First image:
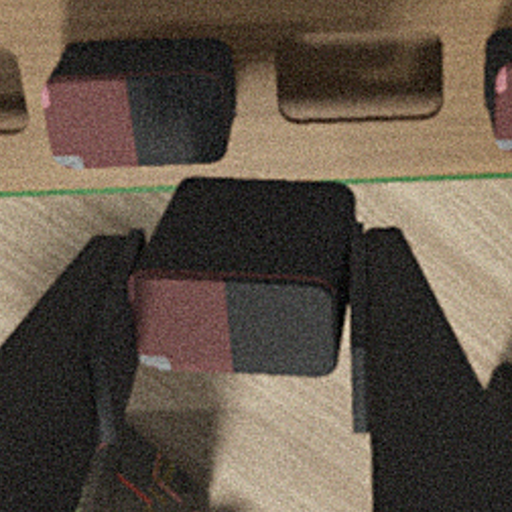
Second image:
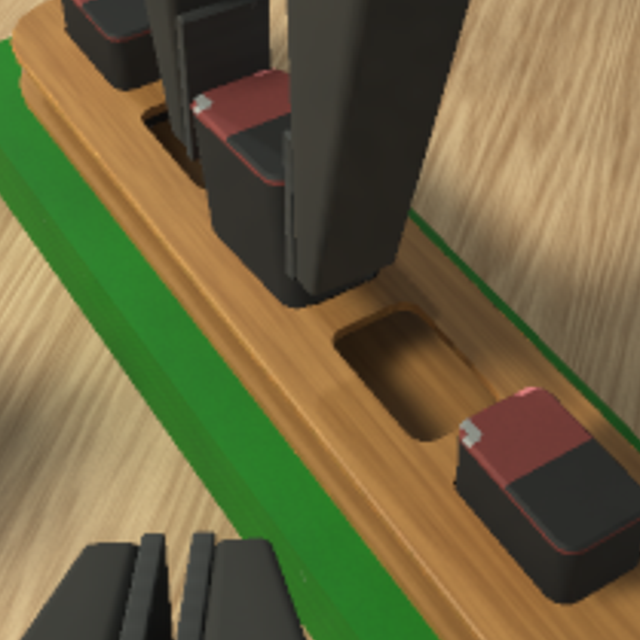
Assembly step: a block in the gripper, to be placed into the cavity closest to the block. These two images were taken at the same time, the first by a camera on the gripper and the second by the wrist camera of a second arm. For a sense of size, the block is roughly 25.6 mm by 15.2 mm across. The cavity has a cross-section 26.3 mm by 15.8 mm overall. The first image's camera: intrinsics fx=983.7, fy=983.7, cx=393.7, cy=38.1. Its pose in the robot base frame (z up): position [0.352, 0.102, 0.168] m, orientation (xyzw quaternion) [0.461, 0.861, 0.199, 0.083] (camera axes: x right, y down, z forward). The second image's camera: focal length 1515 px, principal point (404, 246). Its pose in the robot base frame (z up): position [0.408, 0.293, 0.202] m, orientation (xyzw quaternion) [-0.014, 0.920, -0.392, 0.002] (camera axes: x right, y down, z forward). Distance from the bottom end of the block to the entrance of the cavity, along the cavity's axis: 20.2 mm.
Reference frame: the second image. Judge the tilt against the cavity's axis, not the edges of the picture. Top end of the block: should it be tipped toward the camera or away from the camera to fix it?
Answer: toward
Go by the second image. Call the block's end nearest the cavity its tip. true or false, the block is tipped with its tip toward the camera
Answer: true
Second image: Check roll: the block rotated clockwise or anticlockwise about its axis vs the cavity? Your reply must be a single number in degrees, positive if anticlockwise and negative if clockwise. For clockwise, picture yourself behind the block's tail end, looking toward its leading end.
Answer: -1
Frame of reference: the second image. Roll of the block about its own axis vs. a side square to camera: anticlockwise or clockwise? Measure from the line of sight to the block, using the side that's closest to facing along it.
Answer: Anticlockwise
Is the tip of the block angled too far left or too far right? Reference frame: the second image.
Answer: Too far right
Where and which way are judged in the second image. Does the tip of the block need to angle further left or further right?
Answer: Further left
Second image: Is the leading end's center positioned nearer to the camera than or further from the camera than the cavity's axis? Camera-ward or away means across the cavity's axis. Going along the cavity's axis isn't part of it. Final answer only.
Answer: Further
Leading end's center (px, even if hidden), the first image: (268, 221)
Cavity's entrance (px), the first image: (360, 78)
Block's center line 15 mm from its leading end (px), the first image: (245, 290)
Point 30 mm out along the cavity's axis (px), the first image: (362, 184)
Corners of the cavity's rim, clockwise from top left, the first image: (272, 35), (444, 29), (443, 119), (278, 125)
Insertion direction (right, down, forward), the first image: [-0.04, -0.42, 0.91]
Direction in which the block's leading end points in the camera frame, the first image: [0.08, -0.42, 0.90]
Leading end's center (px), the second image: (293, 249)
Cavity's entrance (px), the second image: (414, 368)
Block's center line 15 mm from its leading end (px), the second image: (282, 164)
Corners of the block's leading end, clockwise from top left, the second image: (210, 226), (293, 192), (380, 274), (292, 313)
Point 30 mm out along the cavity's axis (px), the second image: (417, 223)
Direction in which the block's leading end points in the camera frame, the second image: [0.06, 0.79, 0.61]
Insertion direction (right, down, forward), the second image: [-0.01, 0.72, 0.69]
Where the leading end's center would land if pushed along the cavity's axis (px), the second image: (299, 344)
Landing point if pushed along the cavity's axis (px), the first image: (277, 147)
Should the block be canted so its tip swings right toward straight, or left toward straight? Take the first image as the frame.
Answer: Left
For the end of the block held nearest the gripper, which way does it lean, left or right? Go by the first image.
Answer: left
